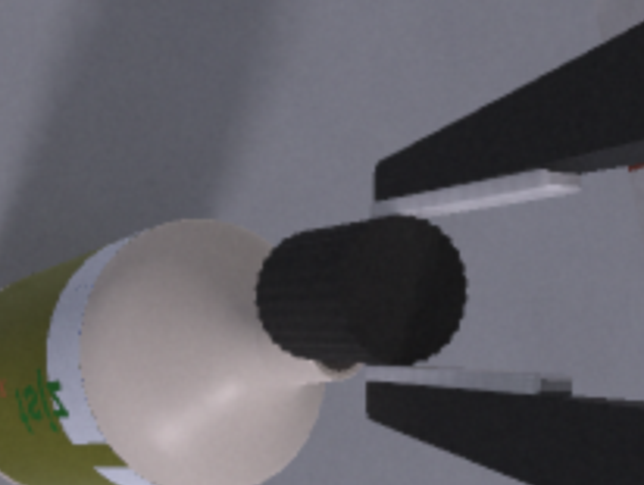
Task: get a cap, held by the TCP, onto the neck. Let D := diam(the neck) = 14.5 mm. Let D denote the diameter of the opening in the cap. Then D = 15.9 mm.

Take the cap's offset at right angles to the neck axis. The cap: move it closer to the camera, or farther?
Farther

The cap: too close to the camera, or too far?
Too close

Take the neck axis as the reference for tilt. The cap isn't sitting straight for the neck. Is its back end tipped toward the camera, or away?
Toward

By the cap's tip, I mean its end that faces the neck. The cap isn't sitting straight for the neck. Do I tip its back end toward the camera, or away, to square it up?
Away

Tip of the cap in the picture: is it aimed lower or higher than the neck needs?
higher

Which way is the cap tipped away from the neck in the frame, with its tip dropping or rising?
rising

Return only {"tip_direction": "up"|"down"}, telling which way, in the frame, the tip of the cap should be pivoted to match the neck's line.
{"tip_direction": "down"}

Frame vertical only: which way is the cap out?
Toward the top
